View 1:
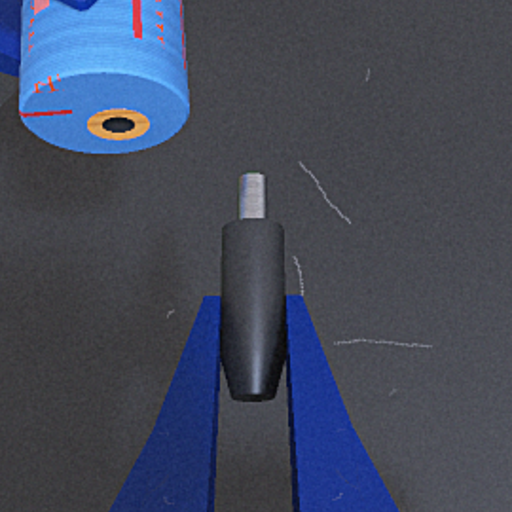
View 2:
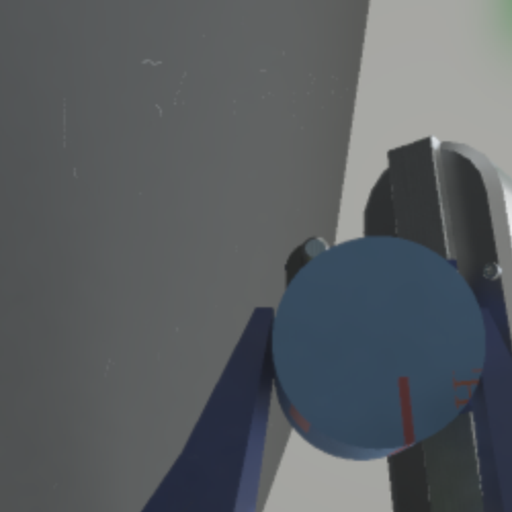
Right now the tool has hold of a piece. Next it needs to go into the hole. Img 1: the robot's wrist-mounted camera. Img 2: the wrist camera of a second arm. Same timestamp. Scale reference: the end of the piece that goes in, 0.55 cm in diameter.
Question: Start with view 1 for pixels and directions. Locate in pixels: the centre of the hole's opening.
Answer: x=118, y=124
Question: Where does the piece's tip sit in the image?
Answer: x=252, y=175
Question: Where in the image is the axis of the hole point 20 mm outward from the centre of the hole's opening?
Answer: x=121, y=222
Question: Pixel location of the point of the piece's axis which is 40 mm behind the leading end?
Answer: x=253, y=390
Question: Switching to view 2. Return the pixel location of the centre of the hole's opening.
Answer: x=342, y=362
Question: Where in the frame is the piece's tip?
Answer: x=315, y=248
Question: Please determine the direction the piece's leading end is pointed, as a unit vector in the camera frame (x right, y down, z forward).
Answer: [0.17, -0.40, -0.90]
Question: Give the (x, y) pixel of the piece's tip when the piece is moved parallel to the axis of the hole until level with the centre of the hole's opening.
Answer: x=317, y=230
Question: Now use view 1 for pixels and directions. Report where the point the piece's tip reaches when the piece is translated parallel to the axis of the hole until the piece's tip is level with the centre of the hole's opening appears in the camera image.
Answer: x=247, y=121
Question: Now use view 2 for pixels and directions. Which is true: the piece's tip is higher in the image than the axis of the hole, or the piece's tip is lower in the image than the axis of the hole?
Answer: higher
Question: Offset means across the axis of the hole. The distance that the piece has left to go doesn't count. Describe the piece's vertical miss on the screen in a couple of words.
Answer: Too far up
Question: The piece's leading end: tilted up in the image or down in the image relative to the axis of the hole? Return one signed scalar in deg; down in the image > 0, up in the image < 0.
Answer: -5
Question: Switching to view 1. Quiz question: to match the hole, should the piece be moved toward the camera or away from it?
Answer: Toward it
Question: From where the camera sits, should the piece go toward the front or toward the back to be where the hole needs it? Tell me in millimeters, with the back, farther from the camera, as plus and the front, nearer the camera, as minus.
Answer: -1.4 mm
